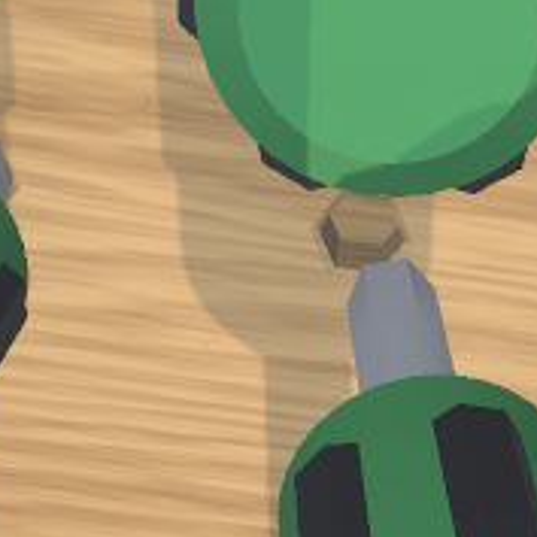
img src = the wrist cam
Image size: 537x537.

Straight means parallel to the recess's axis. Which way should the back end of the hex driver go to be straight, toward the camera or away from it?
Toward the camera, by 6°.
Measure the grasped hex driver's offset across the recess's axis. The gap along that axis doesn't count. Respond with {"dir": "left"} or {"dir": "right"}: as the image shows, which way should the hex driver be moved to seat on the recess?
{"dir": "left"}
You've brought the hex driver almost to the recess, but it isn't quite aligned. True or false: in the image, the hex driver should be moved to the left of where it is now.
True
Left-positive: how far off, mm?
-3.6 mm
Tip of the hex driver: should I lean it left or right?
Right.
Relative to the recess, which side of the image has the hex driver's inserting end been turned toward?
Left
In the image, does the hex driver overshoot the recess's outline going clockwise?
No.
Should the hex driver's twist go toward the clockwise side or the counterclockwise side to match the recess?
clockwise
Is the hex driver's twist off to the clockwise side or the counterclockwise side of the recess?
counterclockwise
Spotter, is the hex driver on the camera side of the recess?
No
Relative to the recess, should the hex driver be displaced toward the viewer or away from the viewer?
Toward the viewer
